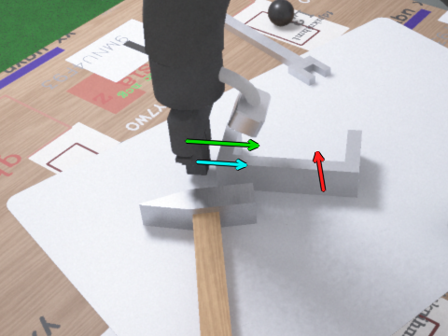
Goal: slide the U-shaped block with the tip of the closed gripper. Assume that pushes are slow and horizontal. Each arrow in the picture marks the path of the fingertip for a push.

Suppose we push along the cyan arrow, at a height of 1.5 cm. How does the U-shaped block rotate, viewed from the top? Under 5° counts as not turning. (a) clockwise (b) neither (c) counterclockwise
b

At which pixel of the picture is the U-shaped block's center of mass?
(289, 166)

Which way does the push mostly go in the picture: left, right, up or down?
right

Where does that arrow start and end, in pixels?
From (197, 161) to (245, 165)
